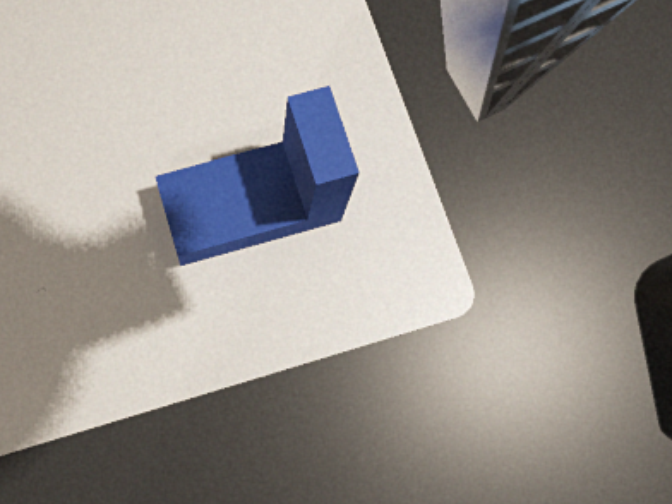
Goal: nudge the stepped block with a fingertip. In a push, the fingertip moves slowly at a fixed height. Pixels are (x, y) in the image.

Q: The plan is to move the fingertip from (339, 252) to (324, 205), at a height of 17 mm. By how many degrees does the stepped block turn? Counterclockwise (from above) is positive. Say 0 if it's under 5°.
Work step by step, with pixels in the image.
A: In the image, it goes mostly up.
The center of mass is at (273, 184).
The push's line passes right of the center of mass.
Pushing up, right of the center of mass, turns it counterclockwise.
Answer: 17
